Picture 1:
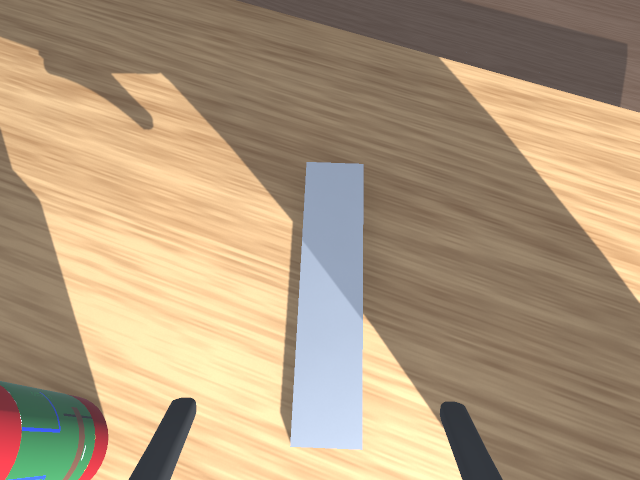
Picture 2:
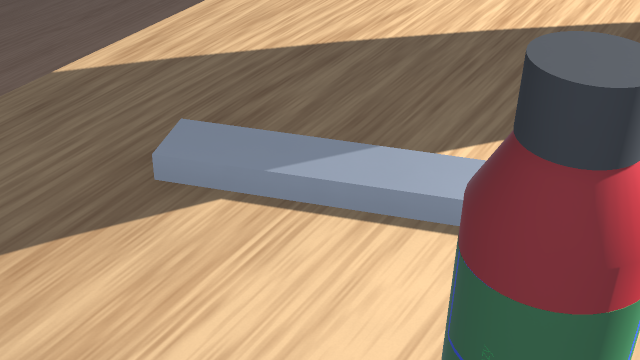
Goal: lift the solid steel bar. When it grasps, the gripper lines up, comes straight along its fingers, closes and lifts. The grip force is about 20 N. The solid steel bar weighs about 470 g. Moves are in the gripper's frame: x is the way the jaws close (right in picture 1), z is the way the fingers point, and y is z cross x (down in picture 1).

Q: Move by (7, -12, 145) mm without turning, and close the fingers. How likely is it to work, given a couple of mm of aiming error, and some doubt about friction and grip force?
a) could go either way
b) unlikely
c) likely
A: b

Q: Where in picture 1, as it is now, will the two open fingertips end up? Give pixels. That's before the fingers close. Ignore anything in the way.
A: (276, 216) and (392, 217)

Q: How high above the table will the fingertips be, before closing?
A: 19 mm
